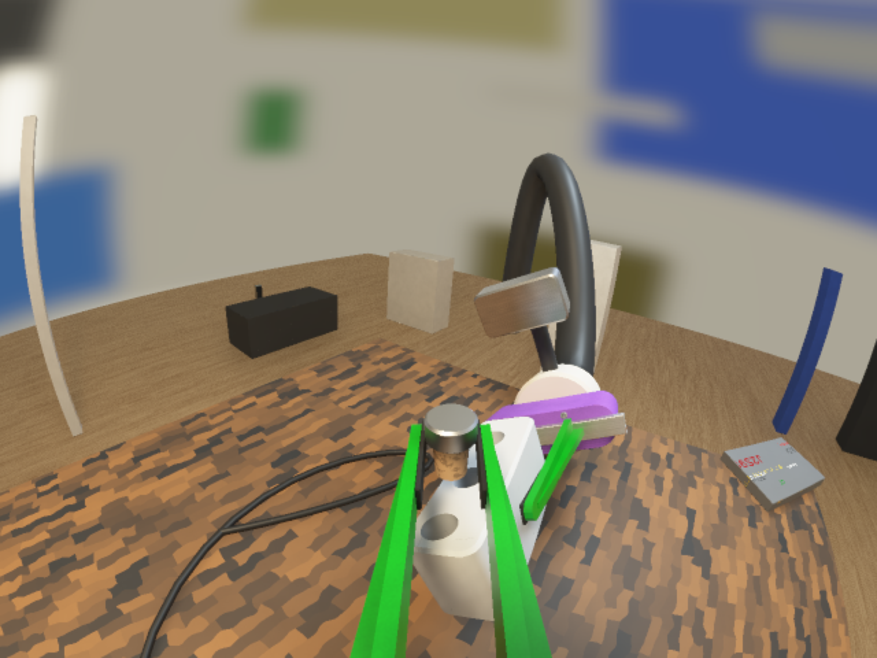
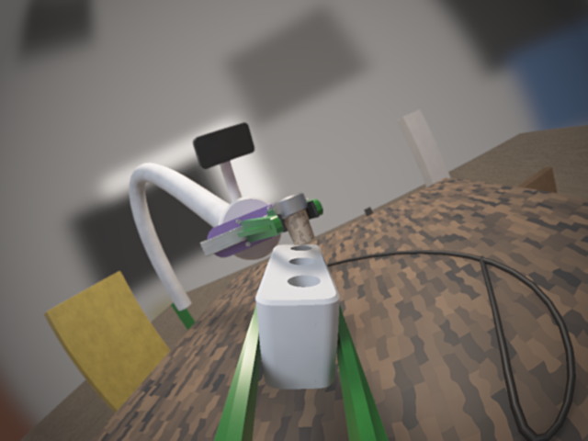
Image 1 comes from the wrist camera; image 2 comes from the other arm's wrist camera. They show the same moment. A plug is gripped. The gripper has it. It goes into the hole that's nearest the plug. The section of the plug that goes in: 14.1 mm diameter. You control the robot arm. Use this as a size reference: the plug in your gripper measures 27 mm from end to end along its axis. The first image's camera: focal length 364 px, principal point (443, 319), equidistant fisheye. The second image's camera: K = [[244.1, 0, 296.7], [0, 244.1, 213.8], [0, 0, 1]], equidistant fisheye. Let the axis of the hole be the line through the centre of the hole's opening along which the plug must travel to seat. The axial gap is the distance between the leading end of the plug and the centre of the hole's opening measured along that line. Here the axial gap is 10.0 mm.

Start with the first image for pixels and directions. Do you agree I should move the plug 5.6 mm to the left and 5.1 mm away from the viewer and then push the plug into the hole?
No. That move goes the wrong way. Swing the plug's rear end 16° to the left and 15° away from the viewer, pivoting on its tip. Shift the plug 5.6 mm to the right and 5.1 mm away from the viewer. Then slide it straight in.
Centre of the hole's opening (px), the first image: (468, 477)
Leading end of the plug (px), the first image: (451, 469)
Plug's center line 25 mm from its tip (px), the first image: (450, 421)
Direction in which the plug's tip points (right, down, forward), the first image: [0.01, 0.94, 0.35]
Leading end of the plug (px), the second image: (304, 241)
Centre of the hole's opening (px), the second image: (302, 261)
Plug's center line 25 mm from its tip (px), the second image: (288, 201)
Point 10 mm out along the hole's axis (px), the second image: (301, 243)
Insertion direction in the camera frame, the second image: [0.02, 0.99, 0.10]
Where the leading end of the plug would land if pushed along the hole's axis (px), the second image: (304, 257)
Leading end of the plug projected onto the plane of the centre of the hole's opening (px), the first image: (458, 488)
